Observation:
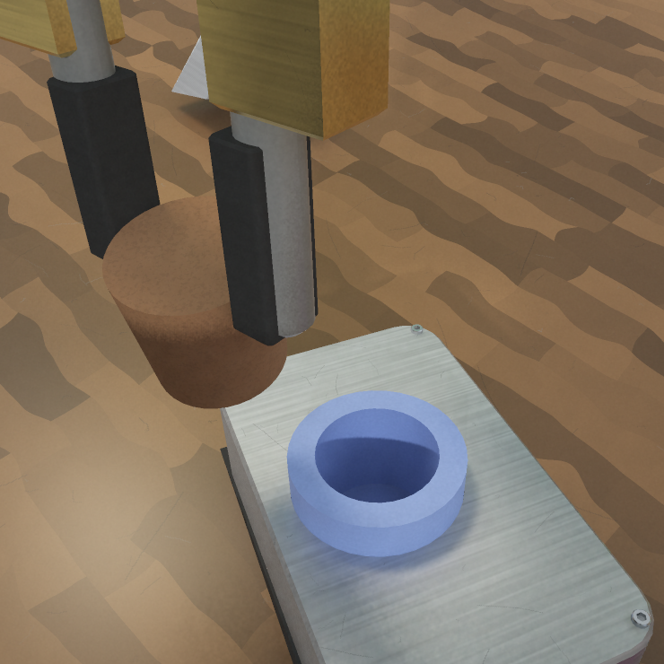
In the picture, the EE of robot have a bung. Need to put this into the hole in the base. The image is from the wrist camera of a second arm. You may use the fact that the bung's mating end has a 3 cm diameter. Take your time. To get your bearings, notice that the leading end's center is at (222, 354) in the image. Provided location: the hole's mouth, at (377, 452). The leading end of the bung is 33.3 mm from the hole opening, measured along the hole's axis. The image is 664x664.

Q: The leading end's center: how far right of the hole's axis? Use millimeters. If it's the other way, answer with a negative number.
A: -33.5

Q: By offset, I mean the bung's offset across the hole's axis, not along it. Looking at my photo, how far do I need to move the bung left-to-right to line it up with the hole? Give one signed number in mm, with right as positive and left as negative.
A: +33.5 mm

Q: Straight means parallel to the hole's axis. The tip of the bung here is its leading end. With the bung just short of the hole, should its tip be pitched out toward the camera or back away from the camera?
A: Out toward the camera

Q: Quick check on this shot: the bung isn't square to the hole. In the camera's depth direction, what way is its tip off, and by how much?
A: Away from the camera, 10°

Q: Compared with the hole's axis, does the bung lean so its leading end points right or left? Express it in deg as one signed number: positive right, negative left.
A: 4

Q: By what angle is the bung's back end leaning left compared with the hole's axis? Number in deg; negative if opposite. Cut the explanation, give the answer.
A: 4

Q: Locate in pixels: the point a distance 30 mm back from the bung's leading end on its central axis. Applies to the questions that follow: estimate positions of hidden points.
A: (189, 252)

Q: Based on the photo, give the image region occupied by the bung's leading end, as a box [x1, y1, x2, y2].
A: [156, 306, 287, 408]

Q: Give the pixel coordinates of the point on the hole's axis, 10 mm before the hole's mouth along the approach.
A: (377, 424)

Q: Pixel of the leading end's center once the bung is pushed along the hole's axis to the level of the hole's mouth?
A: (240, 458)
